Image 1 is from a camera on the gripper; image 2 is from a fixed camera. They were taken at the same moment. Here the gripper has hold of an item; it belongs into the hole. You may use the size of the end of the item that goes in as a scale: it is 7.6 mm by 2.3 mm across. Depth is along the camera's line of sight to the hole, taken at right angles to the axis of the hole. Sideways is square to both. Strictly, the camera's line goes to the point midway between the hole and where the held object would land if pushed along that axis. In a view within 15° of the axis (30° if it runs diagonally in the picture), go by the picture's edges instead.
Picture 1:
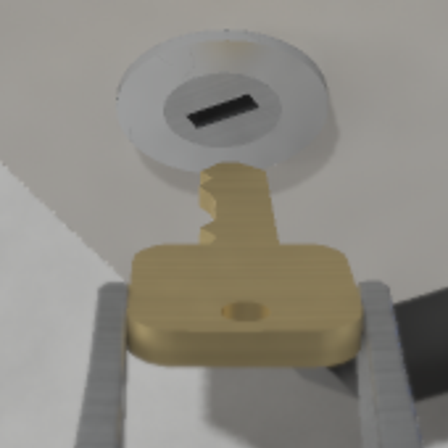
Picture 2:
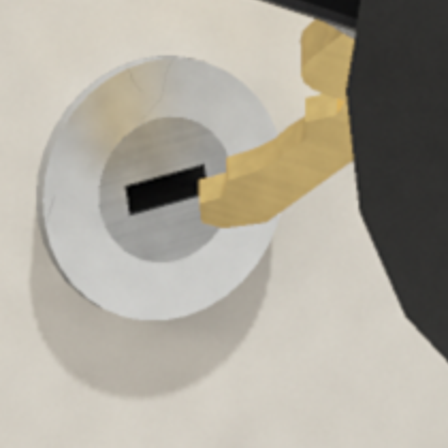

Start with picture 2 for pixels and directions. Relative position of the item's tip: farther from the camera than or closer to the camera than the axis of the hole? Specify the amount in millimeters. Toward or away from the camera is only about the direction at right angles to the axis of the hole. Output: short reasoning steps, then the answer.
Picture 2: tip at (212, 214), hole at (167, 189)
Picture 1: tip at (229, 172), hole at (222, 111)
Let g be the gap along the axis, d the offset away from picture 2's camera, and s the offset downward in picture 2
s ≈ 0.5 mm
In picture 2 it looks 4.6 mm out along the axis: 0.46 g + 0.89 d = 4.6
In picture 1 it looks 7.0 mm out along the axis: 0.77 g + 0.08 d + 0.64 s = 7.0
Solving: g = 8.6 mm, d = 0.7 mm
So: Farther, 0.7 mm

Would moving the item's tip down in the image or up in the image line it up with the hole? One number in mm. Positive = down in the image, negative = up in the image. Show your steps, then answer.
Tip at (212, 214), hole at (167, 189)
Gap along the axis ≈ 8.5 mm
Pushed straight in, it lands at (171, 197)
Its miss has a component of 6.0 px down in the image
Scale that way ≈ 10.93 px/mm
Offset = 6.0 / 10.93 = 0.5 mm
So: -0.5

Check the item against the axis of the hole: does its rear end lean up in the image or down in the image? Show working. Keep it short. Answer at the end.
Tip at (212, 214)
20 mm back along its center line: (337, 122)
If it were straight, that would be at (317, 255)
The difference has a component of 132.3 px up in the image
At about 11.88 px/mm, that's 132.3 / 11.88 = 11.1 mm
Its rear end leans asin(11.1 / 20) = 34° that way, so its tip points down in the image
So: Up

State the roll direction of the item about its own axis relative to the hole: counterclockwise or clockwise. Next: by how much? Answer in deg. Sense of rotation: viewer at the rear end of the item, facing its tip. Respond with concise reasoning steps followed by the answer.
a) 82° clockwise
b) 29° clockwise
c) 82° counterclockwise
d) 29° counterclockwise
Across its tip, its midline runs from (212, 225) to (212, 202)
Matched to the hole, that would run from (217, 225) to (207, 202)
So it's rolled about 29° clockwise
So: b
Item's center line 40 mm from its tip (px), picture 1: (244, 324)
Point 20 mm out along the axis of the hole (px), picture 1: (225, 253)
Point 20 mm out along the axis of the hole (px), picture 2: (266, 228)
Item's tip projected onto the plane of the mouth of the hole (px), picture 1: (228, 114)
